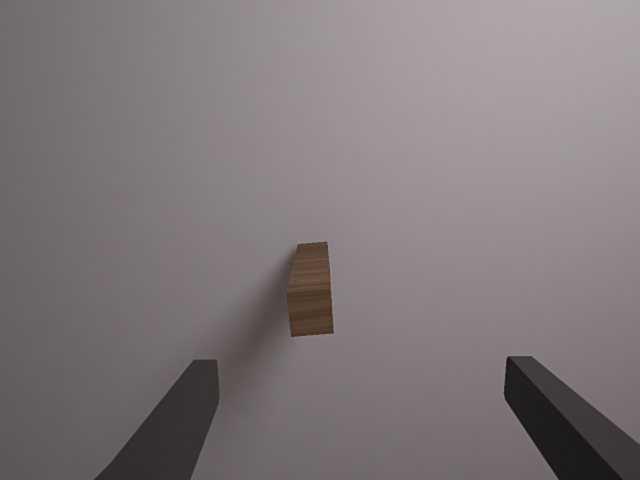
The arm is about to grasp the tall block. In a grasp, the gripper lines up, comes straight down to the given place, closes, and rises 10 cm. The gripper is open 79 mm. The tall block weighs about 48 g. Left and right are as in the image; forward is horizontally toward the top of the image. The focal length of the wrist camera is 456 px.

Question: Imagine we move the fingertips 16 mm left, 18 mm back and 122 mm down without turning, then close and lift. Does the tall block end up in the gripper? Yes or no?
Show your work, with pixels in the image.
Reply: Open fingertips: [240, 294] and [385, 292]
Their height above the table: 128 mm
Way in: clear.
Between the pads: nothing. They close 5 mm short of it.
Answer: No
